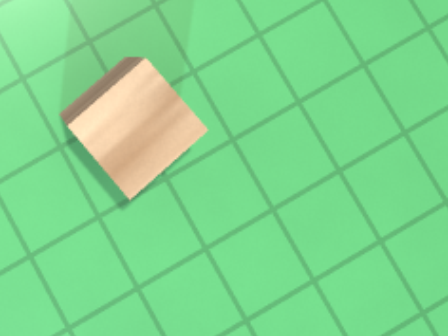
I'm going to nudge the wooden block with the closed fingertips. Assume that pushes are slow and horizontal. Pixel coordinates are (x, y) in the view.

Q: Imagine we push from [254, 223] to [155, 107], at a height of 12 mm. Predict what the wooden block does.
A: It slides, and turns counterclockwise by about 40° (seen from above).
